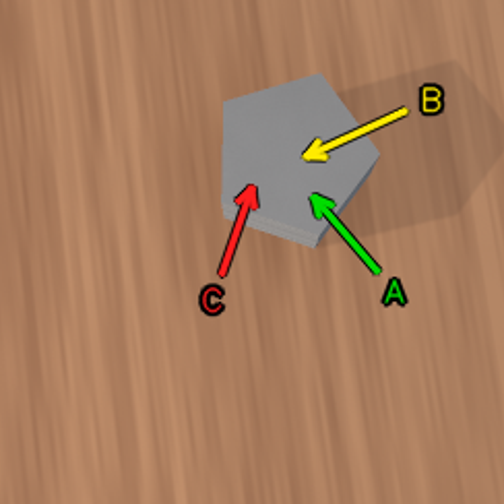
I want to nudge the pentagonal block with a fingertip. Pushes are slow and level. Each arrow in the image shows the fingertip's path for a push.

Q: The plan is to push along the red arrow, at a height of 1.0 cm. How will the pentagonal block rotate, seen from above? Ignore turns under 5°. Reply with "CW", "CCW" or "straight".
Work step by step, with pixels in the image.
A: The push goes from (221, 273) to (251, 188).
In the image, it goes mostly up.
The center of mass is at (291, 162).
The push's line passes left of the center of mass.
Pushing up, left of the center of mass, turns it clockwise.
Answer: CW
